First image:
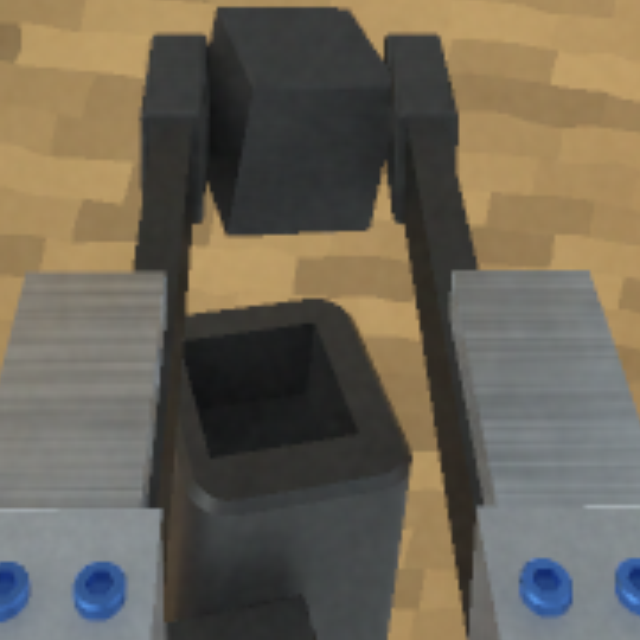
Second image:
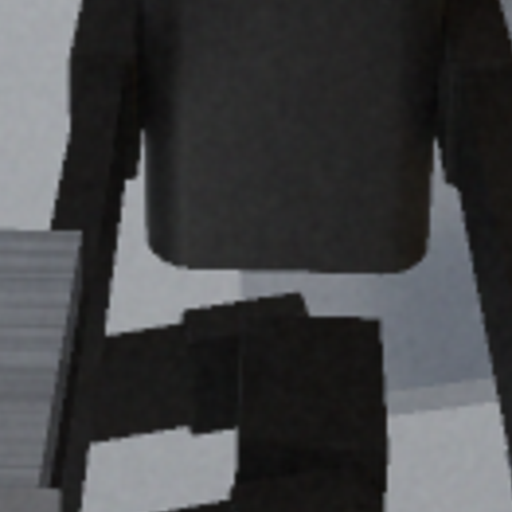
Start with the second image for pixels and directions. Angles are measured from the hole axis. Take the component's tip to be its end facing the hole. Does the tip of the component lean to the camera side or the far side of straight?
It leans to the camera side, by 4.8°.
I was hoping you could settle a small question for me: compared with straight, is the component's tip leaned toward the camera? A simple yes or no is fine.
Yes
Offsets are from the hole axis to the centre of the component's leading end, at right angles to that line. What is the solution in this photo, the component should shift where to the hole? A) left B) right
A
